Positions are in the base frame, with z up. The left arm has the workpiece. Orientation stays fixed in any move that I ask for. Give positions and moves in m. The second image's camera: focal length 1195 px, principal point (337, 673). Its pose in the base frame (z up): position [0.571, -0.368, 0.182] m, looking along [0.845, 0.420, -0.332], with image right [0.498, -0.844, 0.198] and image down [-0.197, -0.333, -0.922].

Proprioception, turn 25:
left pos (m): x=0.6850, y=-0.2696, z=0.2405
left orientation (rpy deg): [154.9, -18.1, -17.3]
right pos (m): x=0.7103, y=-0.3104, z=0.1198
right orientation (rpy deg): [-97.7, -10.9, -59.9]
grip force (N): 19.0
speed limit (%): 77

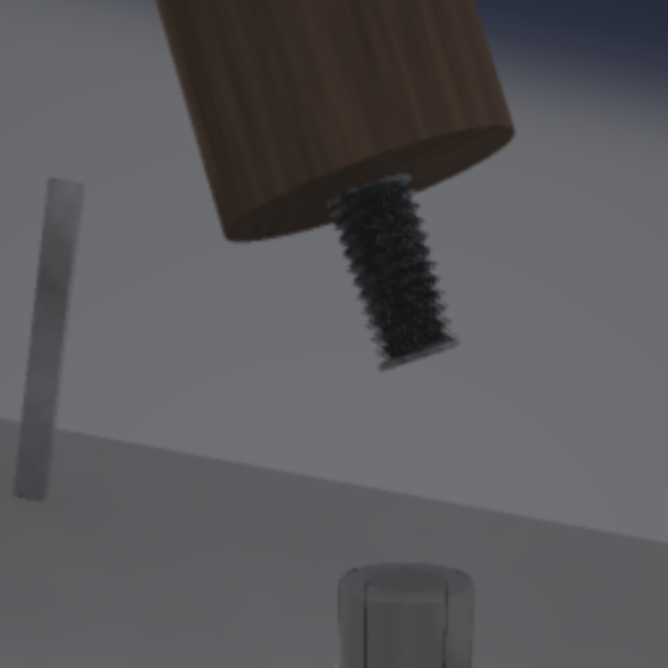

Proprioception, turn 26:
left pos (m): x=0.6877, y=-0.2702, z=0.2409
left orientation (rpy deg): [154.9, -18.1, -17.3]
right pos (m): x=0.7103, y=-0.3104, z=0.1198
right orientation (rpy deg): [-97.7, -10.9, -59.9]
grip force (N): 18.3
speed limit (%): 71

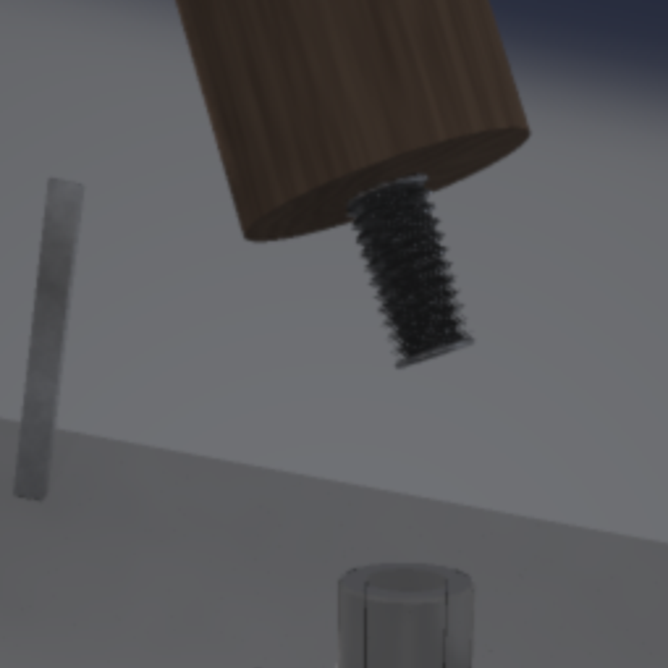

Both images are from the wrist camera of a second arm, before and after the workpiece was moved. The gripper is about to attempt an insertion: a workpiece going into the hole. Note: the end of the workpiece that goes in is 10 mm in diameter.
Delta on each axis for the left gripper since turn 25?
x=0.0027, y=-0.0006, z=0.0004
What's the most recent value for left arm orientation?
[154.9, -18.1, -17.3]
